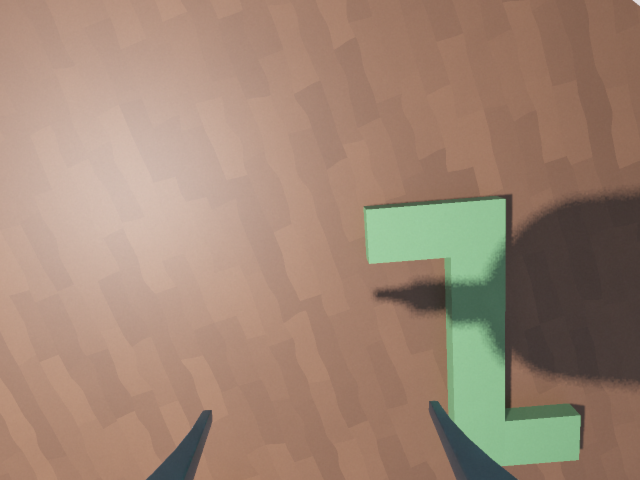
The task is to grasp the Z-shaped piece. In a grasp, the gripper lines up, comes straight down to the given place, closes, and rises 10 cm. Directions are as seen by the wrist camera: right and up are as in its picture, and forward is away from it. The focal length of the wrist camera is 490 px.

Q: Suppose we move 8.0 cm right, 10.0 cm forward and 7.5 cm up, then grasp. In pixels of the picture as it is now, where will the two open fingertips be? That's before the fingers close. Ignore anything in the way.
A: [411, 196] and [540, 192]

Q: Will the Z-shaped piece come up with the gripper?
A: No.
